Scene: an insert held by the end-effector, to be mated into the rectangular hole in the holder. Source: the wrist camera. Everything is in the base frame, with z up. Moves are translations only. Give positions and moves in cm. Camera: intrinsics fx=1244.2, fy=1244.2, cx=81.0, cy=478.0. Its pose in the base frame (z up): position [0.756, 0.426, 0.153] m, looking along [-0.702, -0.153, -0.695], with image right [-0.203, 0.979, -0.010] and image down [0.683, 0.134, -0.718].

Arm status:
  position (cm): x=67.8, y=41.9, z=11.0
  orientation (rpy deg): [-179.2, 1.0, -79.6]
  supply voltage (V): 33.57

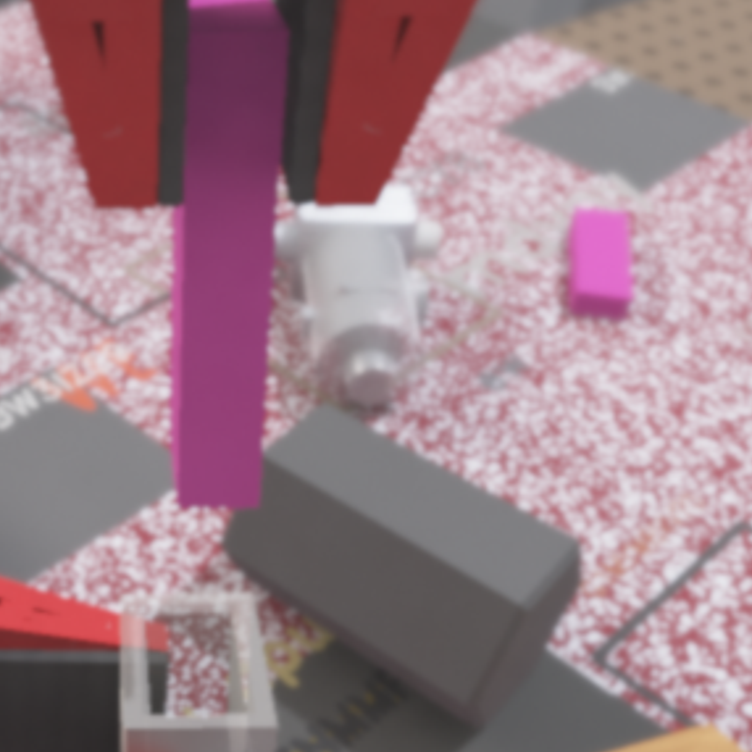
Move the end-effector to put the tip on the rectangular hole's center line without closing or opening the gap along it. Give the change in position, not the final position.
x=0.4, y=-0.1, z=0.1
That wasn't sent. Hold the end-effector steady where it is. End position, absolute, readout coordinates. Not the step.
x=67.8, y=41.9, z=11.0
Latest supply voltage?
33.57 V
